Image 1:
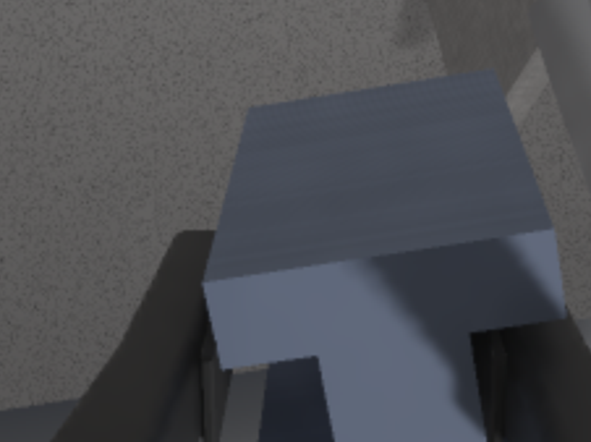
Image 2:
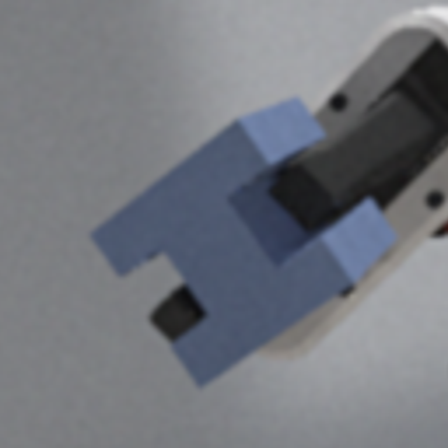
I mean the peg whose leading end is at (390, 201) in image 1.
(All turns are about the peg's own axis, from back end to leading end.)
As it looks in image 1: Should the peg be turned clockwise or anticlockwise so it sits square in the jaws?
clockwise
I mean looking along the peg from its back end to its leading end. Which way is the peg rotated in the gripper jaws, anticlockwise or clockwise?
anticlockwise
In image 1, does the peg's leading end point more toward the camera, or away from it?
away
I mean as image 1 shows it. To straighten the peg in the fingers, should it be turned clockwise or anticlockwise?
clockwise
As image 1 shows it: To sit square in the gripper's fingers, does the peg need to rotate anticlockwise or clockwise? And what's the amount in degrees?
10° clockwise
